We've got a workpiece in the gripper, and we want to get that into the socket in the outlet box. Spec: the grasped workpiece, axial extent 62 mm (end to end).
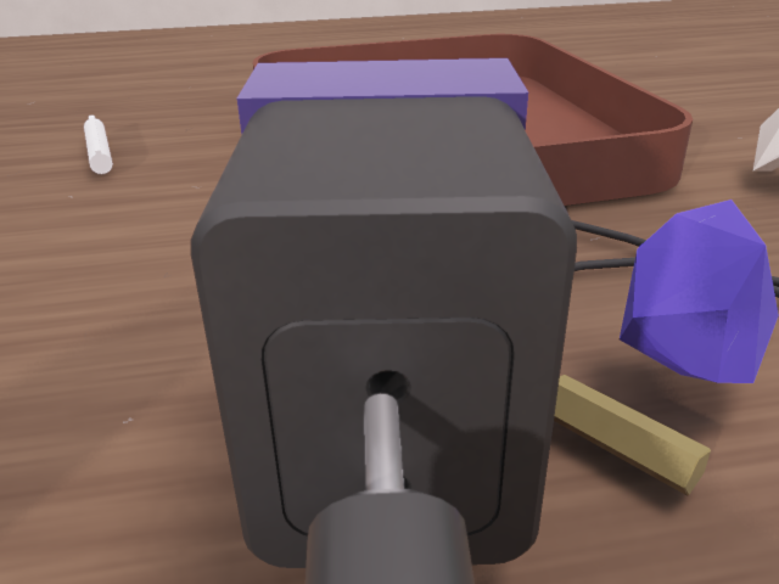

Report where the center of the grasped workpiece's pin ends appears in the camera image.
[382, 453]

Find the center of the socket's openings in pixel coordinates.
[389, 440]

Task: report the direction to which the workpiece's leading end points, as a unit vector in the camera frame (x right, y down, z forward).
[-0.04, -0.57, 0.82]

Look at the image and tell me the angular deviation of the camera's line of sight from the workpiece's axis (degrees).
47

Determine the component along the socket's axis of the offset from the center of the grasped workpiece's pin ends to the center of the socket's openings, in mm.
2.2

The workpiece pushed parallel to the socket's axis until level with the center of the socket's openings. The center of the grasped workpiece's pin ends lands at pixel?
[382, 442]

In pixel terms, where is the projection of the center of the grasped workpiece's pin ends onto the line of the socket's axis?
[389, 451]

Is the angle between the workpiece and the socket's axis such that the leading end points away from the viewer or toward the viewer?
toward

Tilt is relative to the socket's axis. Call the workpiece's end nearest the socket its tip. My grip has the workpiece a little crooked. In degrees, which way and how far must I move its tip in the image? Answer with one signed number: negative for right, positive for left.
-2°

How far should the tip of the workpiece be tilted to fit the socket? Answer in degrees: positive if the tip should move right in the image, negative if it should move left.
+2°

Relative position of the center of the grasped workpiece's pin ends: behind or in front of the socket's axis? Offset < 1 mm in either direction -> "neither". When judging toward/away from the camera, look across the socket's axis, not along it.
neither

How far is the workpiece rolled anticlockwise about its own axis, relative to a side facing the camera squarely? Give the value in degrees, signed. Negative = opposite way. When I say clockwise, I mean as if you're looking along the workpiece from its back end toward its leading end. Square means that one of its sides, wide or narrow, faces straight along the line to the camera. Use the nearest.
-1
